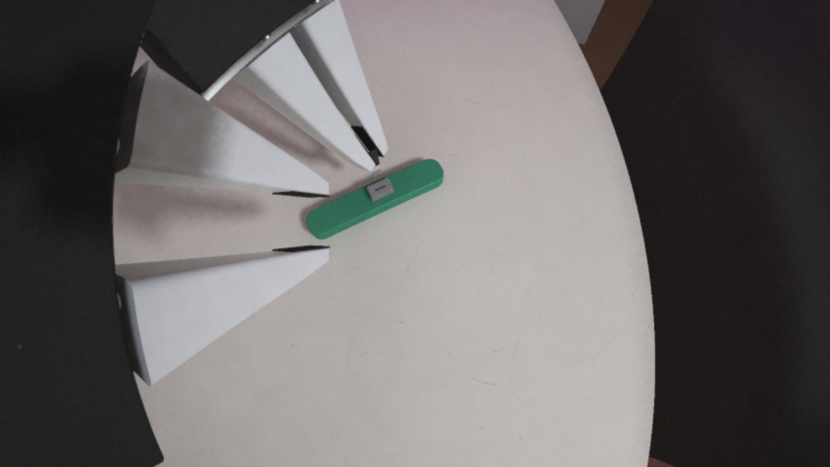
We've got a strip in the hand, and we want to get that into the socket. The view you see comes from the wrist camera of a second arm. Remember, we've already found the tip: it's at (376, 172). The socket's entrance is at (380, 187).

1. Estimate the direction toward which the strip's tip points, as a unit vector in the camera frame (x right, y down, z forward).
[0.01, 0.33, 0.95]

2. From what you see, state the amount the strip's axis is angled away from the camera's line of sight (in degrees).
31

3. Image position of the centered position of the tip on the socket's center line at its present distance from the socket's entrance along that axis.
(376, 172)

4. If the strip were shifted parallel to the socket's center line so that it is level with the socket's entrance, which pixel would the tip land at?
(380, 187)

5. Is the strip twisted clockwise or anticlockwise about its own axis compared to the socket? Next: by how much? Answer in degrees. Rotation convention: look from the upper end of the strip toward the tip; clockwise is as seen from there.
Unclear from this view: somewhere between 7° clockwise and 21° anticlockwise. I'd look again from closer, or from another side.

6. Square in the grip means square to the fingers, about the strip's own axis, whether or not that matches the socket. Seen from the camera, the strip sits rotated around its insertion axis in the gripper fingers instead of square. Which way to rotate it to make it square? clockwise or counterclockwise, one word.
counterclockwise

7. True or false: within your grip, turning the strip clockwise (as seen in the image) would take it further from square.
True

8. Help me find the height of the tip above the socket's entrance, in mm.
25.0
